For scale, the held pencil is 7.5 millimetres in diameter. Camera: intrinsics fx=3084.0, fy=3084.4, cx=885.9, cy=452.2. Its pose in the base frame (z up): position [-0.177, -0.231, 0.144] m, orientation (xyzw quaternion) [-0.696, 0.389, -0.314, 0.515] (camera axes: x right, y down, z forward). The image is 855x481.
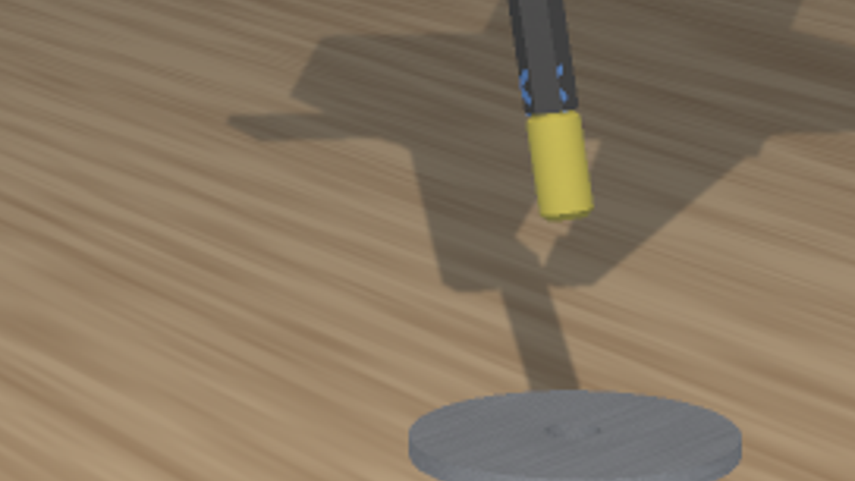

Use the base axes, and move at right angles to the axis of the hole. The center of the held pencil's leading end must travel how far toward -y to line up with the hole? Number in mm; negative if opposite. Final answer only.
0.3
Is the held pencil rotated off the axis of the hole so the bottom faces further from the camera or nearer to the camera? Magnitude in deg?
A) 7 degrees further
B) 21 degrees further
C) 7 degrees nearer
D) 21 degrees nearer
C
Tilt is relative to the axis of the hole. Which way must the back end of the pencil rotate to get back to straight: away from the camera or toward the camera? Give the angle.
Toward the camera, 7°
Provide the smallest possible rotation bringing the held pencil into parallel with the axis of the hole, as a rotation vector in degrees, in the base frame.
[11, -1, 0]
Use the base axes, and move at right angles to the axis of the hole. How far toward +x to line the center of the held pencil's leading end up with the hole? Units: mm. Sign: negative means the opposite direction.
1.2
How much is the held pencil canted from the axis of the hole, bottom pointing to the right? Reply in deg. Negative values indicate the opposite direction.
9
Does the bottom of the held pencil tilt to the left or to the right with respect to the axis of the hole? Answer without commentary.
Right
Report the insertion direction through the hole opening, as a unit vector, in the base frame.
[0.00, 0.00, -1.00]
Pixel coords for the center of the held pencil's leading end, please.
[567, 218]
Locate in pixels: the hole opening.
[572, 430]
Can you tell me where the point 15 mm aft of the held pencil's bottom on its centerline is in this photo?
[551, 110]
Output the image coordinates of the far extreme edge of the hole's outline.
[572, 423]
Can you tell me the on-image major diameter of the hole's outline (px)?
57
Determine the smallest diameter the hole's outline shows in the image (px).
15
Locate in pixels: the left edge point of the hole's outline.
[544, 430]
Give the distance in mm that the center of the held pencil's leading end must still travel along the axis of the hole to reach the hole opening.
30.7 mm
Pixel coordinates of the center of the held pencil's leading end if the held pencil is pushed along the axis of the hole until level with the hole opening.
[566, 432]
